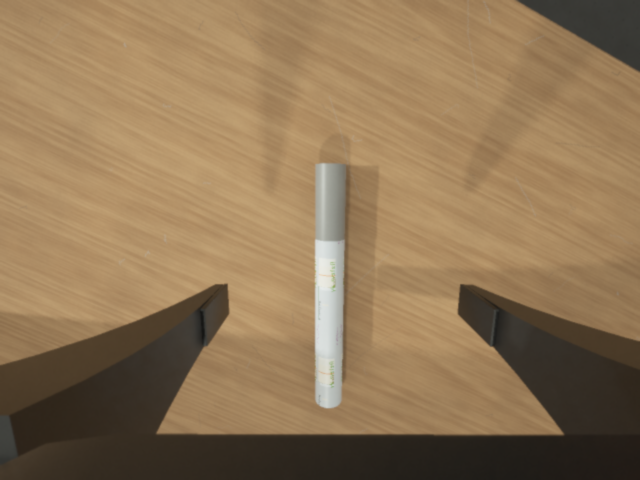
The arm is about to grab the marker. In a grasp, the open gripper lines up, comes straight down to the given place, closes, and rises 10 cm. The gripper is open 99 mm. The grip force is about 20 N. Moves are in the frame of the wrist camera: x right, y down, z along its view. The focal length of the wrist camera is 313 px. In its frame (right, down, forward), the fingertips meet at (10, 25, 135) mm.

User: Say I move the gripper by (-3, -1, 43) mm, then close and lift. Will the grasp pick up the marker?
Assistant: Yes

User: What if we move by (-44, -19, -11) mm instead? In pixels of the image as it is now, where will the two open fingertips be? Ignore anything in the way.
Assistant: (109, 254) and (358, 254)

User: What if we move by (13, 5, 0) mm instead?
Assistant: (258, 311) and (487, 311)
